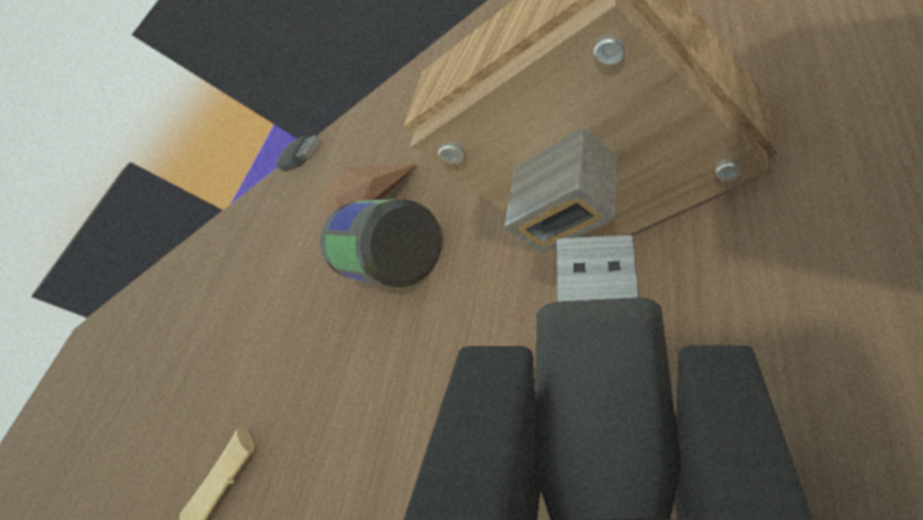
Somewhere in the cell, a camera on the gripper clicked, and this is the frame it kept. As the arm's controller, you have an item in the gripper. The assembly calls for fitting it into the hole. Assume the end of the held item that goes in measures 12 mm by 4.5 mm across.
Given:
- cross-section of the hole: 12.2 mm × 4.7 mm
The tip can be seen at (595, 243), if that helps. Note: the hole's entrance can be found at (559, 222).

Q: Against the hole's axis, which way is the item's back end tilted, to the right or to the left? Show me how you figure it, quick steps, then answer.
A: Tip at (595, 243)
30 mm back along its center line: (606, 437)
If it were straight, that would be at (586, 433)
The difference has a component of 20.8 px to the right
At about 7.71 px/mm, that's 20.8 / 7.71 = 2.7 mm
Its back end leans asin(2.7 / 30) = 5° that way, so its tip points to the left
Answer: Right

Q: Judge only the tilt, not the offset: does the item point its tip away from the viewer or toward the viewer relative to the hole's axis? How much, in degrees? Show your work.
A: If it were straight, the item would be seen about 54° from end-on
It's seen about 57° from end-on
Its back end leans 57 - 54 = 3° away from the viewer, so its tip points toward the viewer
Answer: 3° toward

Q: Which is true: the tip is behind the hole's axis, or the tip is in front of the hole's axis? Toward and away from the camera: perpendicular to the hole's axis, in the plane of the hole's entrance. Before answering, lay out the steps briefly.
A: Tip at (595, 243), hole at (559, 222)
Gap along the axis ≈ 6.1 mm
Pushed straight in, it lands at (596, 213)
Its miss has a component of 12.0 px toward the viewer
Scale that way ≈ 3.66 px/mm
Offset = 12.0 / 3.66 = 3.3 mm
Answer: In front

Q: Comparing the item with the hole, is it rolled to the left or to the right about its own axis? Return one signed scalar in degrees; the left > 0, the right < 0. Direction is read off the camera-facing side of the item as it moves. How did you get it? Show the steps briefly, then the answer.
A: Across its tip, its midline runs from (557, 245) to (632, 241)
Matched to the hole, that would run from (567, 257) to (624, 228)
So it's rolled about 39° to the right
Answer: -39

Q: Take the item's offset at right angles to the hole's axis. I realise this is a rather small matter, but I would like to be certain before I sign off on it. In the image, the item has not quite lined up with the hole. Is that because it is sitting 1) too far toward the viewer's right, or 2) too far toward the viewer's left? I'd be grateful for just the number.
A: 1

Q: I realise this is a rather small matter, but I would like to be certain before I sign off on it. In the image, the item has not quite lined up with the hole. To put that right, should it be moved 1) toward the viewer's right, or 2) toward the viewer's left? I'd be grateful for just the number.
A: 2

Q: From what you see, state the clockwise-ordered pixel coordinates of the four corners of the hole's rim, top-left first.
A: (524, 229), (577, 202), (595, 216), (542, 242)

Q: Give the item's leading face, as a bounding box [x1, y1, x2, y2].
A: [556, 233, 632, 252]

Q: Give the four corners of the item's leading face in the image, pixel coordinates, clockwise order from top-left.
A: (556, 237), (632, 233), (632, 249), (558, 252)

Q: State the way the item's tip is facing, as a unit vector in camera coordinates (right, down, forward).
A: [-0.04, -0.78, 0.63]

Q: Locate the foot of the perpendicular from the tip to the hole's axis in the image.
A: (556, 252)

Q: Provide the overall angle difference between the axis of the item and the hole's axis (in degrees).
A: 6
